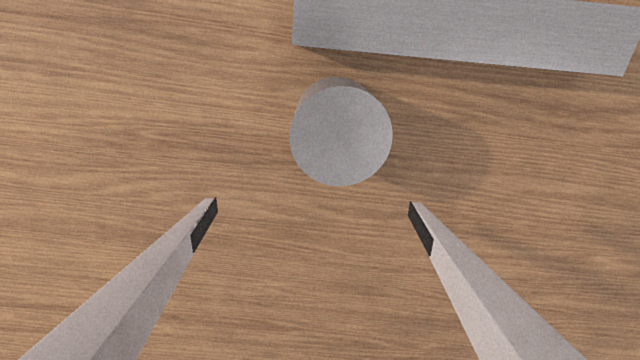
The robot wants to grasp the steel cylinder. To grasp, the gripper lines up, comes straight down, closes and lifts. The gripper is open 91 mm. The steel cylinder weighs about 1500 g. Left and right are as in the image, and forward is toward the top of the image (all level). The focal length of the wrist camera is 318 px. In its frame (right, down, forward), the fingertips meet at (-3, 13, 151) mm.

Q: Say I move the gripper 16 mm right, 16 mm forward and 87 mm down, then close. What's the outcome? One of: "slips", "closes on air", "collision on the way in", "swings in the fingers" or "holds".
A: holds

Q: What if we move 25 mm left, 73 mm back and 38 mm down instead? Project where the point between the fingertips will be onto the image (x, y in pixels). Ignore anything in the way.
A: (277, 275)

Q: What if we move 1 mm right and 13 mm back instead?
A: (315, 230)

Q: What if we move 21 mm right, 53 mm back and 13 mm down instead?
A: (350, 276)

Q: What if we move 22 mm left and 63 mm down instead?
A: (280, 161)
